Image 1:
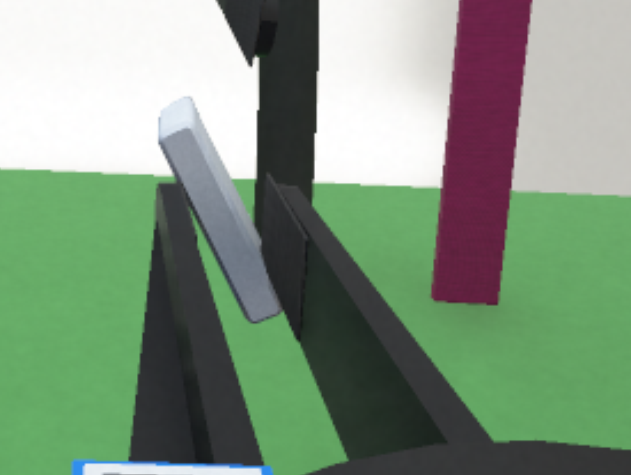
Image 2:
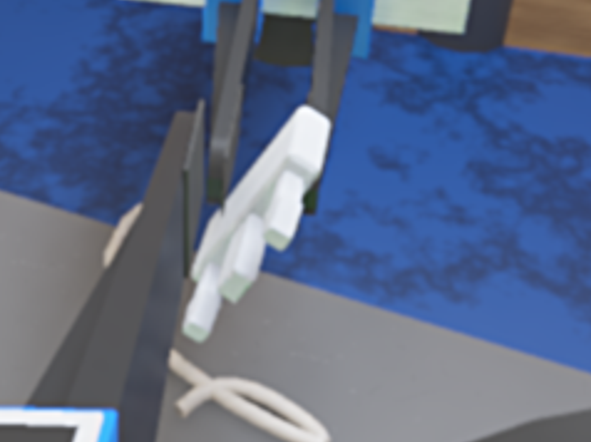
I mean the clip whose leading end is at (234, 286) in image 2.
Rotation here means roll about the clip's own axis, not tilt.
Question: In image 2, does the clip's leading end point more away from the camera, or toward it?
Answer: Toward

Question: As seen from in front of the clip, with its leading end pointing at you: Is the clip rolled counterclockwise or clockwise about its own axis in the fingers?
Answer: Clockwise

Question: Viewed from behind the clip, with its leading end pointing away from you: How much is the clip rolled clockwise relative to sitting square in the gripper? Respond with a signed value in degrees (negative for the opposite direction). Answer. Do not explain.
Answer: -28
